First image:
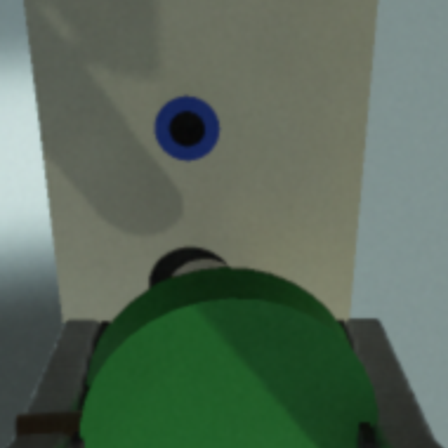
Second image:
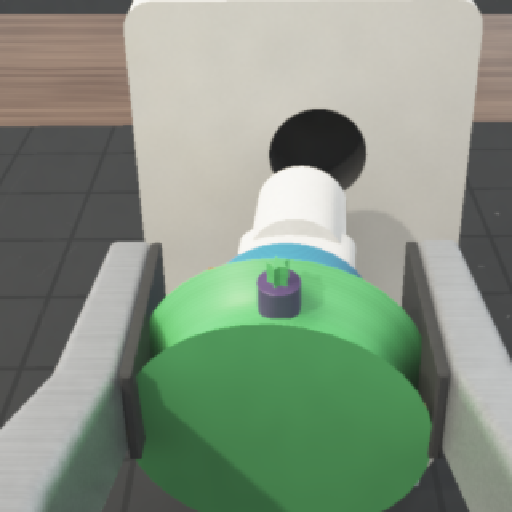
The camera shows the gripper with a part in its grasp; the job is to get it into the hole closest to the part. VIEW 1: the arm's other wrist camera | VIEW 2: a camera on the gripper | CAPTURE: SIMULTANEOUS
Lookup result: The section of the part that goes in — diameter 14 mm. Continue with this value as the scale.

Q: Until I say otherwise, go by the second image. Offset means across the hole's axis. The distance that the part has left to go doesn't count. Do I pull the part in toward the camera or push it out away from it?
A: Pull it in toward the camera, 3 mm.
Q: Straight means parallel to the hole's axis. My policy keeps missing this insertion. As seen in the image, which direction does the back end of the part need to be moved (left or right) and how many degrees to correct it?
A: Right, 5 degrees
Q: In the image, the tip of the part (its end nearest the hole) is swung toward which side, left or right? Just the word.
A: right
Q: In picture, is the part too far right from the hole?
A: No
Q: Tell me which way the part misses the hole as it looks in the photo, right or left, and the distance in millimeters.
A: Left, 3 millimeters
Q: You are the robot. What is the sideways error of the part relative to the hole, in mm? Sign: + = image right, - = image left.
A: -3 mm
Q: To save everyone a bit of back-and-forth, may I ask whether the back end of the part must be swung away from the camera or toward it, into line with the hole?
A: Toward
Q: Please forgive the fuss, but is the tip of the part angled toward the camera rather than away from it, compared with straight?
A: Yes
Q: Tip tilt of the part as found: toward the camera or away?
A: As found, the tip is tilted 7° toward the camera.
